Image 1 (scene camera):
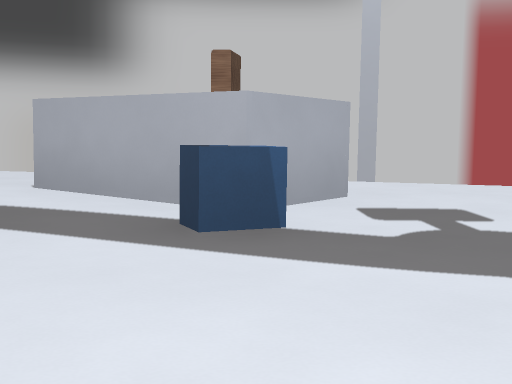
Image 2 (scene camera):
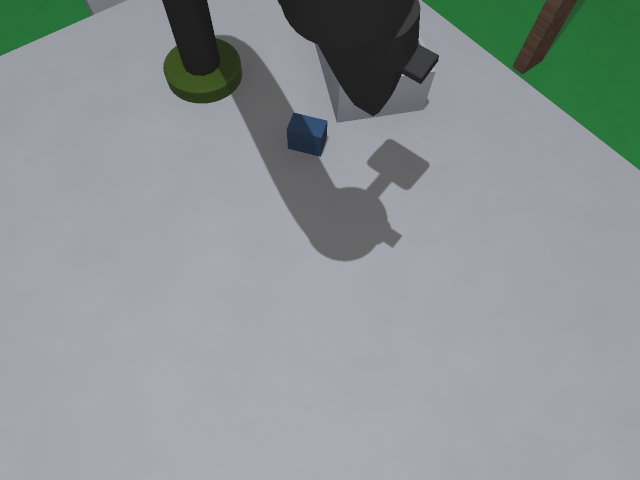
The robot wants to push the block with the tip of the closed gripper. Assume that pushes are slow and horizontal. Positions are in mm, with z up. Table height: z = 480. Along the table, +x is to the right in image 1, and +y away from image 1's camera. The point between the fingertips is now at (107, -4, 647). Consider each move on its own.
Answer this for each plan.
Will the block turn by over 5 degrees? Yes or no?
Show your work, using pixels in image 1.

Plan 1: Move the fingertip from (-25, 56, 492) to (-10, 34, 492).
Center of mass: (232, 185)
Path: (152, 192) to (181, 198)
Looking along the push, its line passes 20 mm right of the center of mass.
Pushing on the right turns it counterclockwise.
Answer: Yes

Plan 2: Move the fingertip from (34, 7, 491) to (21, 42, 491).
Center of mass: (232, 185)
Path: (294, 210) to (257, 199)
Looking along the push, its line passes 10 mm right of the center of mass.
Pushing on the right turns it counterclockwise.
Answer: Yes

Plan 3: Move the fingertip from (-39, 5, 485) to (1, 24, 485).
Center of mass: (232, 185)
Path: (90, 223) to (206, 218)
Looking along the push, its line passes 10 mm right of the center of mass.
Pushing on the right turns it counterclockwise.
Answer: Yes
